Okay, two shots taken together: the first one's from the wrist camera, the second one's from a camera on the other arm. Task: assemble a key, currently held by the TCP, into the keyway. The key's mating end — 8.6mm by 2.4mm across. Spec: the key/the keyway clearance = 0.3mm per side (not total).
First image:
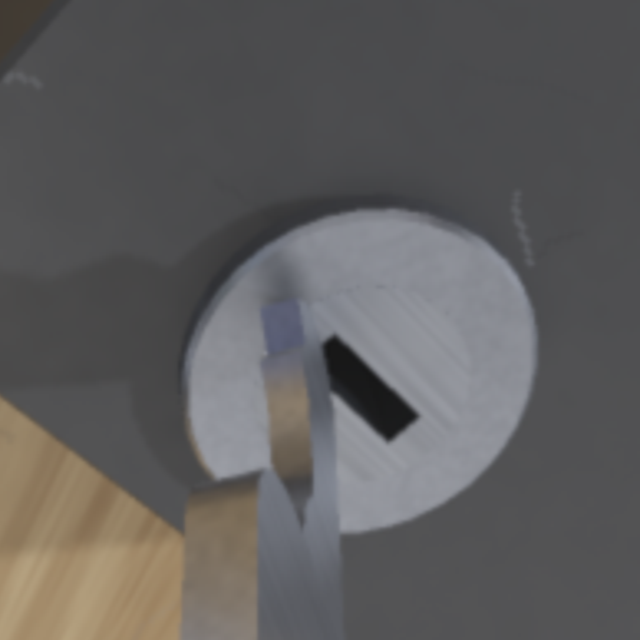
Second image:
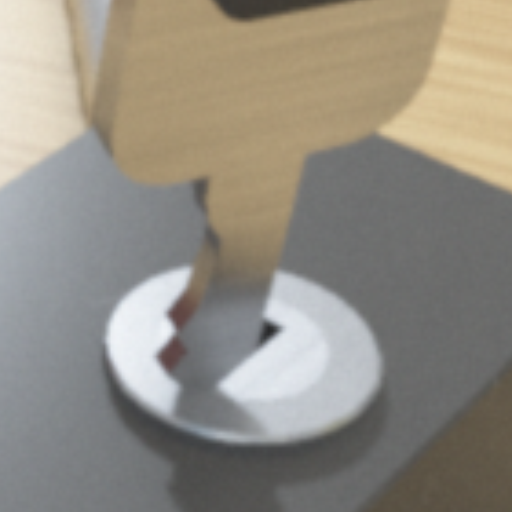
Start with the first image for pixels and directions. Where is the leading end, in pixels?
(297, 329)

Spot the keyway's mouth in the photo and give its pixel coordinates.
(362, 389)

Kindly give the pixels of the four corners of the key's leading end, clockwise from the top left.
(272, 317), (309, 307), (321, 342), (284, 351)

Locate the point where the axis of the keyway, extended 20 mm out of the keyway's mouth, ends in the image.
(424, 589)

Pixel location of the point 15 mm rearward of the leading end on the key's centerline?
(300, 489)

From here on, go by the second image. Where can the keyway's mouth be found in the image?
(242, 345)

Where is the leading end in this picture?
(197, 379)

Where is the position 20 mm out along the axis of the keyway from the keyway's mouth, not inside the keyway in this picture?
(264, 151)

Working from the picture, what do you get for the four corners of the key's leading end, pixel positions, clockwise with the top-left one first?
(177, 372), (204, 365), (218, 386), (191, 393)

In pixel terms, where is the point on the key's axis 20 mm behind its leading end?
(238, 204)

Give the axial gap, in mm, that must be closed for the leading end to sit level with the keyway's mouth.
0.3 mm

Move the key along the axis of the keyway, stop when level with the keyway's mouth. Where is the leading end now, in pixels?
(197, 382)

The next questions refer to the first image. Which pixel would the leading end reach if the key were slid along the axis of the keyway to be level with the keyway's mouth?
(296, 326)

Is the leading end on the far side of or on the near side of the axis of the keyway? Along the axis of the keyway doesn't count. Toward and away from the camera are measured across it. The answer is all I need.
Near side

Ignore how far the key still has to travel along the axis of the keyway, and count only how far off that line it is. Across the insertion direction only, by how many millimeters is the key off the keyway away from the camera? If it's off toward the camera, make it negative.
-6.0 mm

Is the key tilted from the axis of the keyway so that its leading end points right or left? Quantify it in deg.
9° right

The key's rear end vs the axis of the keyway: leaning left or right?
Left

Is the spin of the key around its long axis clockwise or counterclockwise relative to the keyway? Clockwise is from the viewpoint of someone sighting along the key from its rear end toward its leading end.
Clockwise

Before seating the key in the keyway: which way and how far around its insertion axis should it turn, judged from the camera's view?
counterclockwise 25°

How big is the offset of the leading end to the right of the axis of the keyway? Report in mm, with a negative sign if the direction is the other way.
-2.9
